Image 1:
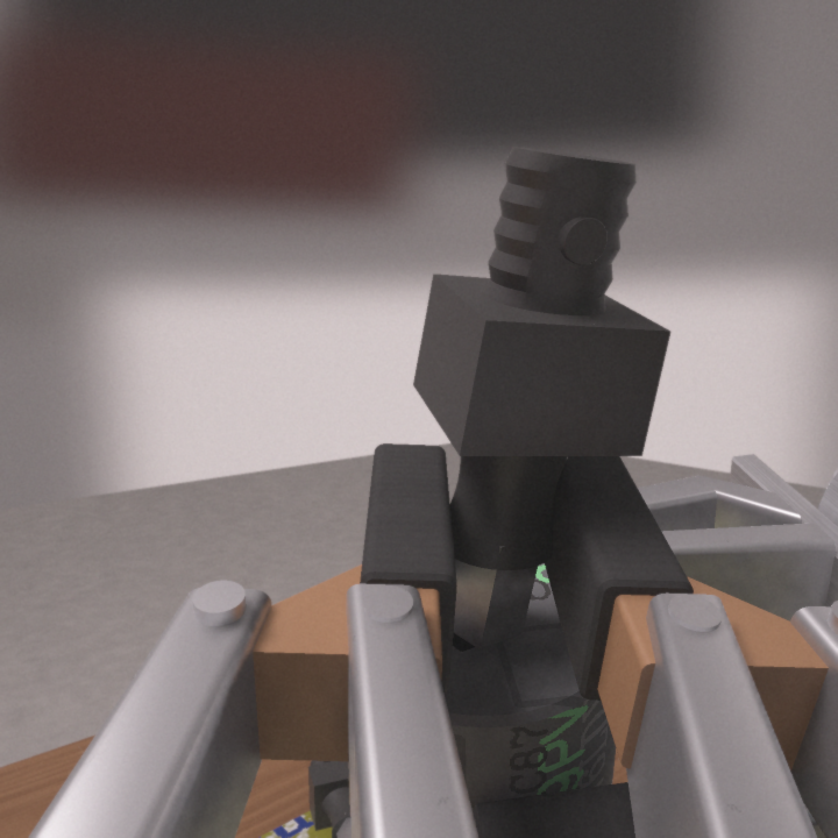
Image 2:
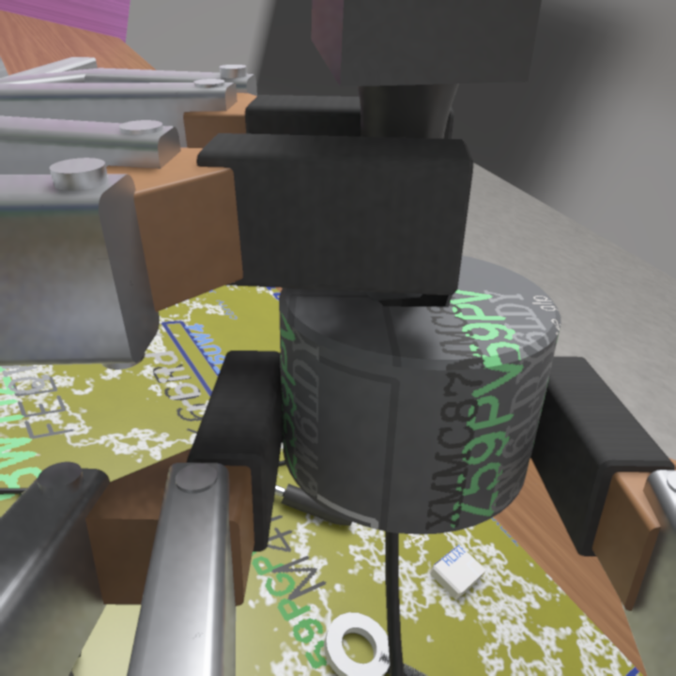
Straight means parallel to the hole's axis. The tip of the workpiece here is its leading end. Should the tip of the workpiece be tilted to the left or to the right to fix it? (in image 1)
The tip should be tilted to the right.
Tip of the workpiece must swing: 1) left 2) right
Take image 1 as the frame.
2
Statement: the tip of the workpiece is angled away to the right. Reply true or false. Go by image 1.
false
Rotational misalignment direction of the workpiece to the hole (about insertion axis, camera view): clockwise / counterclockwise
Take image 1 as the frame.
counterclockwise
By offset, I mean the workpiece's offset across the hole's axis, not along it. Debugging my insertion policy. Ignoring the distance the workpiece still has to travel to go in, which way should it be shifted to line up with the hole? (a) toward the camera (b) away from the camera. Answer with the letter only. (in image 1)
b
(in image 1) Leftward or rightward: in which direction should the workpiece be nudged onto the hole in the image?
Leftward
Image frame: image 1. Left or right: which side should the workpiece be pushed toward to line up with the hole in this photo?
left
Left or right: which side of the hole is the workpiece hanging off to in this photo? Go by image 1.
right
